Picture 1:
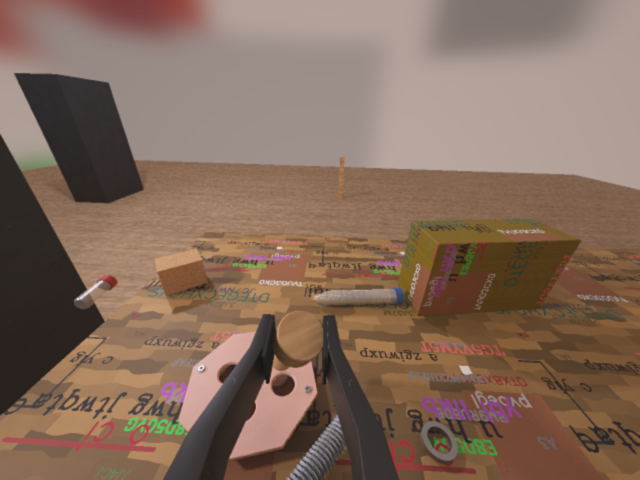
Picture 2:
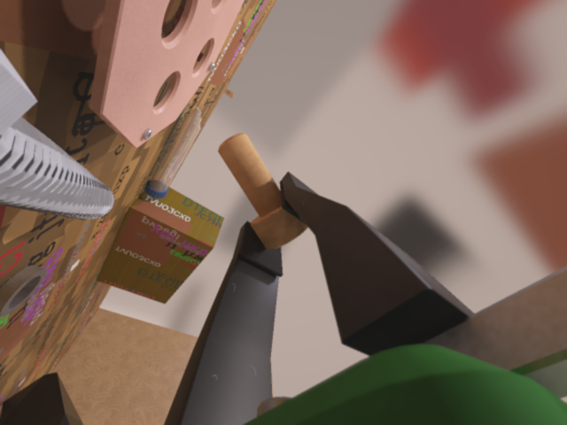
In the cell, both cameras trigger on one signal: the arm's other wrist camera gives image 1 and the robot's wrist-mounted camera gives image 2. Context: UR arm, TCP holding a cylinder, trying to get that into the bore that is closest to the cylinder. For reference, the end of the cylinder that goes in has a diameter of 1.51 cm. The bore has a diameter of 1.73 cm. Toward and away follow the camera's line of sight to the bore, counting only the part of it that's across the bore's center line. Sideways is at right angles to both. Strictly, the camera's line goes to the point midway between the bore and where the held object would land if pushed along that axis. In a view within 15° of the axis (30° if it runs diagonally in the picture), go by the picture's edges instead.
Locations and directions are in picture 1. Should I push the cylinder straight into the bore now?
Not yet. Tilt the cylinder's back end 13.4° left and 24.2° away from the camera, pivoting on its tip. Move the cylinder 1.2 mm away from the camera. Then guide it straight in.
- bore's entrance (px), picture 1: [283, 383]
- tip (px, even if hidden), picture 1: [281, 359]
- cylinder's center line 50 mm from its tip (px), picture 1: [301, 334]
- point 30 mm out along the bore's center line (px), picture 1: [281, 357]
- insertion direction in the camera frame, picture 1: [-0.02, 0.88, 0.47]
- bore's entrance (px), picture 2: [167, 93]
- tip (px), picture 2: [230, 141]
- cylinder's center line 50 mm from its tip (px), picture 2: [287, 231]
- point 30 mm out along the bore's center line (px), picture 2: [231, 140]
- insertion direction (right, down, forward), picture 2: [-0.78, -0.50, -0.39]
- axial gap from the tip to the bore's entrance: 29.7 mm
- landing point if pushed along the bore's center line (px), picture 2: [166, 93]
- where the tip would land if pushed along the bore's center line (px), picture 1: [283, 385]
